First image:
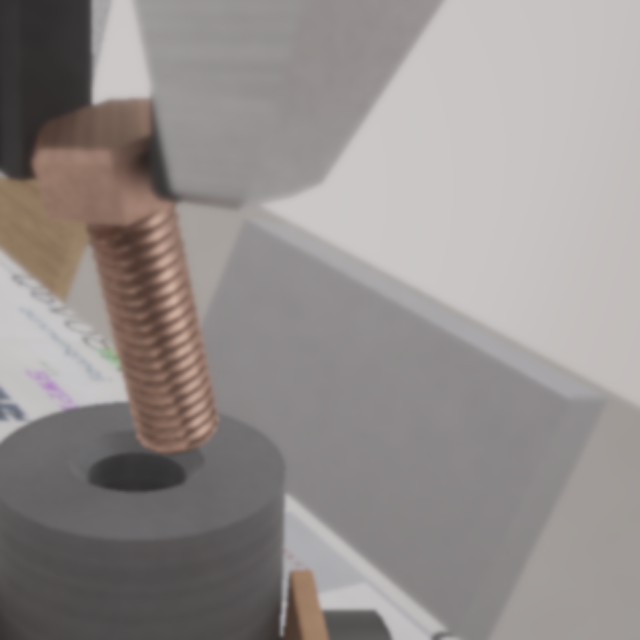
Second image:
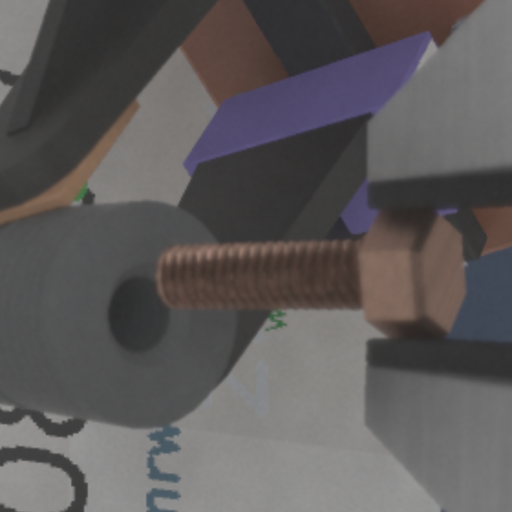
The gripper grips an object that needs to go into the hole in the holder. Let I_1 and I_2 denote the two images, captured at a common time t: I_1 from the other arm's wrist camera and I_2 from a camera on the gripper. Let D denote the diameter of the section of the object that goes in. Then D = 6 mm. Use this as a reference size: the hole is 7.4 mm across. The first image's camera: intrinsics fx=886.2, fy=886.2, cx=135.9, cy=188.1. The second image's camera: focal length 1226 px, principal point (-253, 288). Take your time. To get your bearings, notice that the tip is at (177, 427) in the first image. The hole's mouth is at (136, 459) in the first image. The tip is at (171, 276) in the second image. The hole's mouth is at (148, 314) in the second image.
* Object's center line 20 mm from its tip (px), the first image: (120, 169)
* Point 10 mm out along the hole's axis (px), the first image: (136, 327)
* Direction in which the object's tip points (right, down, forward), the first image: [0.19, 0.90, 0.40]
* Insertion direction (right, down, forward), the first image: [0.00, 0.99, 0.16]
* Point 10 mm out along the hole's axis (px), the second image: (226, 319)
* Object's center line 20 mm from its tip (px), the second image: (401, 274)
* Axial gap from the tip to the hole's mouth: 3.4 mm
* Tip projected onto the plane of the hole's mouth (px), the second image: (146, 276)
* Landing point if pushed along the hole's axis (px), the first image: (177, 473)
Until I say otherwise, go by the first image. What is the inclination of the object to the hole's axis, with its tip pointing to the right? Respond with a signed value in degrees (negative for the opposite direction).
+11
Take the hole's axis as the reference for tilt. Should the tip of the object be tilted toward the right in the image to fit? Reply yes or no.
no
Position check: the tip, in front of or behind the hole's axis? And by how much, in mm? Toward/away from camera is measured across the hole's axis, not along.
In front, 2.1 mm
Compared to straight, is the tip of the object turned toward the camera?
No
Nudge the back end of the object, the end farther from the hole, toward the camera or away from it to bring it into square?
Away from it
